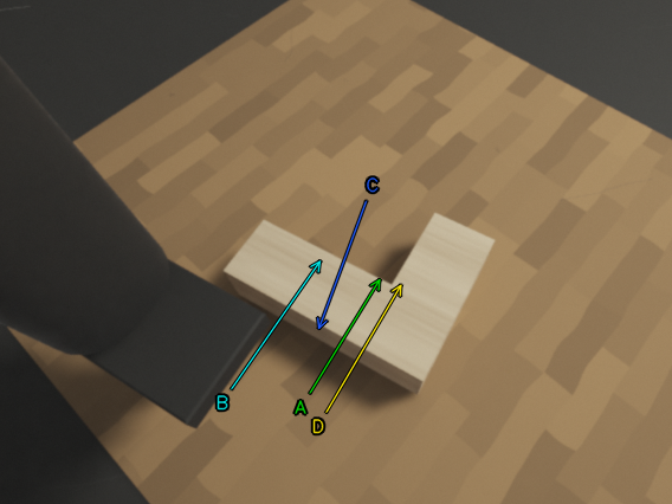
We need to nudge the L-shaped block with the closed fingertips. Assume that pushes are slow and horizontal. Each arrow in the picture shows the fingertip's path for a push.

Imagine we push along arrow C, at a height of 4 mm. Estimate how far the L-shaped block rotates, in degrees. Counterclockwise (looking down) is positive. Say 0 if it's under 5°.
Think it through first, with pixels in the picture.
The push goes from [366, 201] to [318, 328].
In the picture, it goes mostly down.
The center of mass is at [370, 295]. Projected to the push's height, it's at [370, 302].
The push's line passes left of the center of mass.
Pushing down, left of the center of mass, turns it counterclockwise.
Answer: 27
